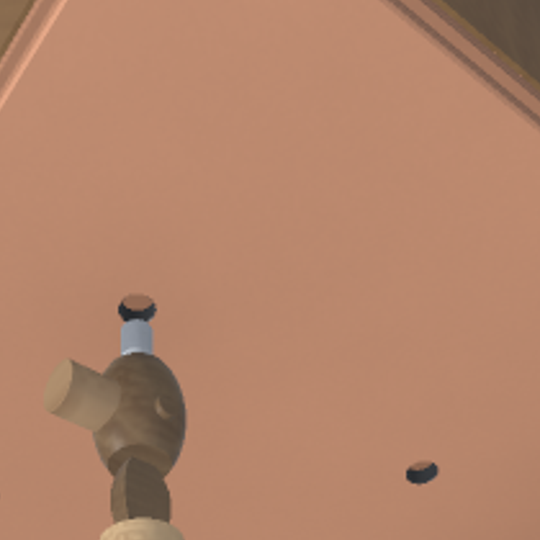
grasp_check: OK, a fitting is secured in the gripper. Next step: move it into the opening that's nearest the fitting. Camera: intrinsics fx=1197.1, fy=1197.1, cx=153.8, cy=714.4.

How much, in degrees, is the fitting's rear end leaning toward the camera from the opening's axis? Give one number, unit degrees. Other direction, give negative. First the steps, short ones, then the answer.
If it were straight, the fitting would be seen about 39° from end-on
It's seen about 46° from end-on
Its rear end leans 46 - 39 = 7° away from the camera, so its leading end points toward the camera
Answer: -7
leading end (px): x=136, y=330
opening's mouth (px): x=137, y=309
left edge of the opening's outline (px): x=119, y=309
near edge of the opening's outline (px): x=137, y=294
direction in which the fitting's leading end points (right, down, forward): [-0.03, -0.90, 0.44]
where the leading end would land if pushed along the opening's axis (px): x=136, y=316
